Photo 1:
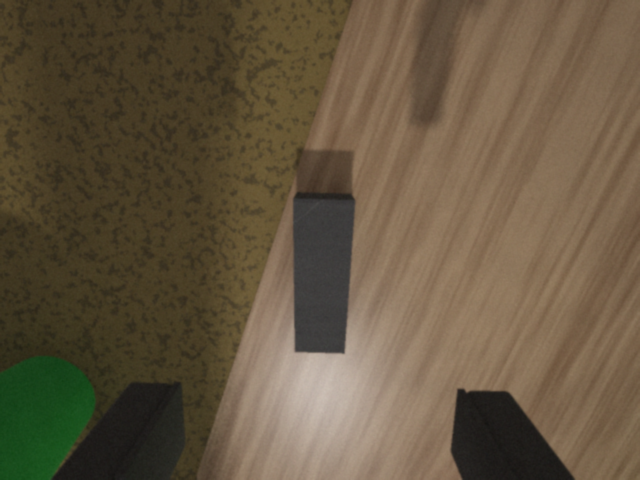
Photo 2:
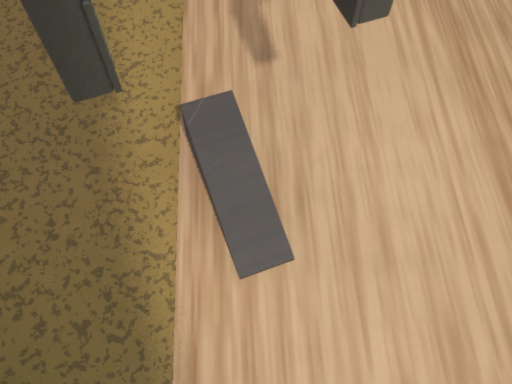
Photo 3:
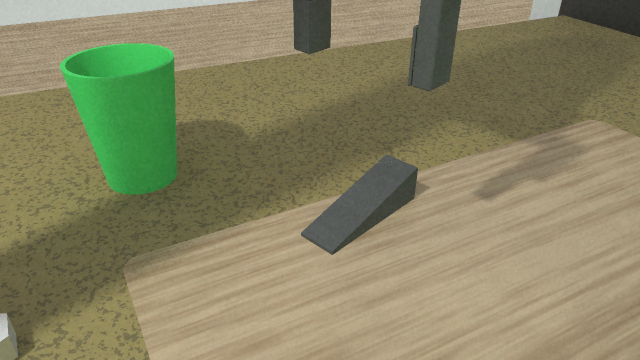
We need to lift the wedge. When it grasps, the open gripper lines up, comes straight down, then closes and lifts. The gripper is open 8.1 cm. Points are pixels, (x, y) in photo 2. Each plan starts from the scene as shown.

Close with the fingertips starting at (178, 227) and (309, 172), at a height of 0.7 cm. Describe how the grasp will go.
It's held firmly, and lifts cleanly.

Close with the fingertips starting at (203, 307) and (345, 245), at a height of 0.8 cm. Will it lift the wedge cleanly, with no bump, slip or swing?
No

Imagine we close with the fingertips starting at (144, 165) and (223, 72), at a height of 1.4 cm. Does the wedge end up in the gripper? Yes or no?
No

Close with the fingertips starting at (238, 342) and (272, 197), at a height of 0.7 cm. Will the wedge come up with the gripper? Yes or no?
No

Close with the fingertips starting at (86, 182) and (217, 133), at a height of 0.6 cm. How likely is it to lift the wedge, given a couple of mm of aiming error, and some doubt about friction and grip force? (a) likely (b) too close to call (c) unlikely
c

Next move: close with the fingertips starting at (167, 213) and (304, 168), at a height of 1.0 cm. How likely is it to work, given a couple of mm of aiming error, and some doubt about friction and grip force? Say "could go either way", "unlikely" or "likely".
likely

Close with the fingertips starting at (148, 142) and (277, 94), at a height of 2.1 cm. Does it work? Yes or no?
Yes

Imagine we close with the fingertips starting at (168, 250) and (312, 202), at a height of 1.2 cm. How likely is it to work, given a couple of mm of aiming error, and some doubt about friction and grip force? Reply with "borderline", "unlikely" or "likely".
borderline

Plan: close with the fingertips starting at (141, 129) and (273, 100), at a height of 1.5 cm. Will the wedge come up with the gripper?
Yes

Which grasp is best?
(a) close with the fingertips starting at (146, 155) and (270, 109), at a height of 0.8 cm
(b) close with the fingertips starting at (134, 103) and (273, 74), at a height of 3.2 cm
(a)
